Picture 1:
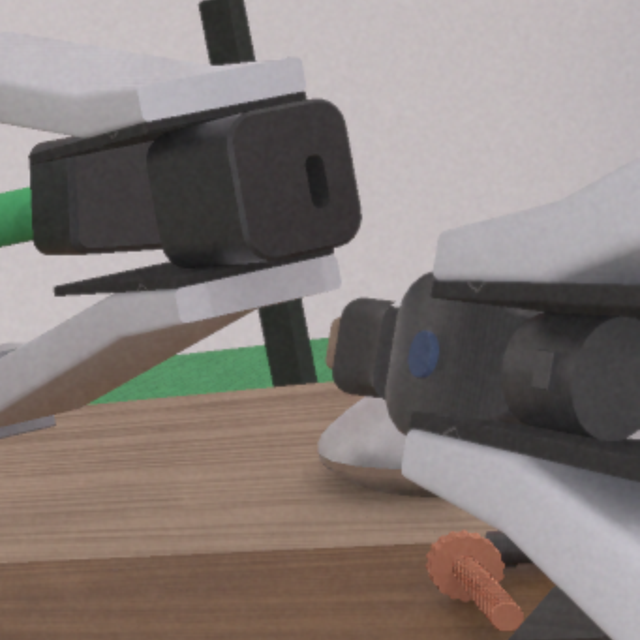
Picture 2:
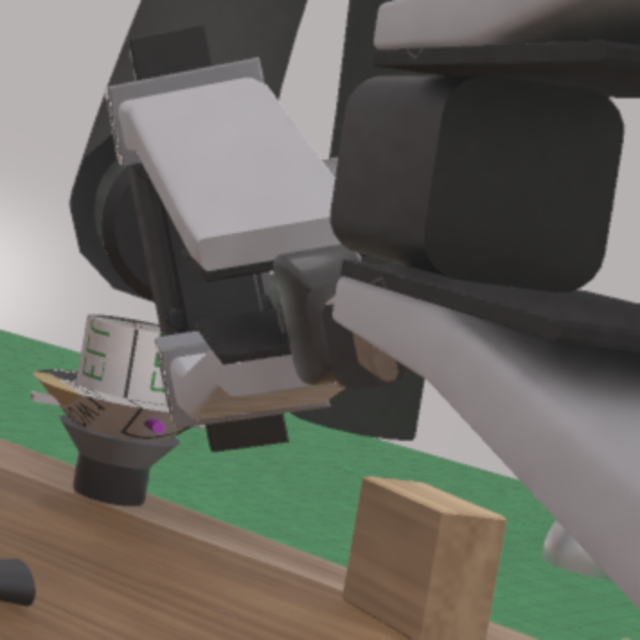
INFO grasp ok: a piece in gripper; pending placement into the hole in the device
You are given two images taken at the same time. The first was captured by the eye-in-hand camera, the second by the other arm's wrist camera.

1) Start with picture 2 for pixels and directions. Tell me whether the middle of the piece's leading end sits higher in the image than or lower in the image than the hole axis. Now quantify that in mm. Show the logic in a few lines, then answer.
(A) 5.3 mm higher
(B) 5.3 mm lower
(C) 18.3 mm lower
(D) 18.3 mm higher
Leading end at (383, 352), hole at (388, 174)
Gap along the axis ≈ 5.6 mm
Pushed straight in, it lands at (409, 363)
Its miss has a component of 176.3 px toward the bottom of the picture
Scale that way ≈ 9.62 px/mm
Offset = 176.3 / 9.62 = 18.3 mm
Answer: C
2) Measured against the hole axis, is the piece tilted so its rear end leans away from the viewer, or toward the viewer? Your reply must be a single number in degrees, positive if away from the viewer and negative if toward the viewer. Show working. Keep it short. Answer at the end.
Leading end at (383, 352)
50 mm back along its center line: (303, 298)
If it were straight, that would be at (218, 286)
The difference has a component of 81.1 px away from the viewer
At about 6.97 px/mm, that's 81.1 / 6.97 = 11.6 mm
Its rear end leans asin(11.6 / 50) = 13° that way, so its leading end points toward the viewer
Answer: 13
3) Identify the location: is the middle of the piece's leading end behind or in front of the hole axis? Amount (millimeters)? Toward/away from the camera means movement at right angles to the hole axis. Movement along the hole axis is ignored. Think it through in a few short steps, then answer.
Leading end at (383, 352), hole at (388, 174)
Gap along the axis ≈ 5.6 mm
Pushed straight in, it lands at (409, 363)
Its miss has a component of 74.1 px away from the viewer
Scale that way ≈ 9.54 px/mm
Offset = 74.1 / 9.54 = 7.8 mm
Answer: 7.8 mm behind
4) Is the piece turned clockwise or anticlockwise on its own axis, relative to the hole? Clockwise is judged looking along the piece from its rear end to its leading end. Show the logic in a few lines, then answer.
Across its leading end, its midline runs from (372, 354) to (394, 351)
Matched to the hole, that would run from (372, 351) to (394, 354)
So it's rolled about 19° clockwise
Answer: clockwise
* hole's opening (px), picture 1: (317, 181)
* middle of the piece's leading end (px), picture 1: (337, 343)
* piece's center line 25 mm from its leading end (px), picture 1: (435, 356)
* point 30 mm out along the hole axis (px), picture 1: (496, 151)
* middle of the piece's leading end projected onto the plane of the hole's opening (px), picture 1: (308, 343)
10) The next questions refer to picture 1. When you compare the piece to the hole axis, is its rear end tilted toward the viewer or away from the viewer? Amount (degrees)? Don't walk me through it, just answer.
13° toward
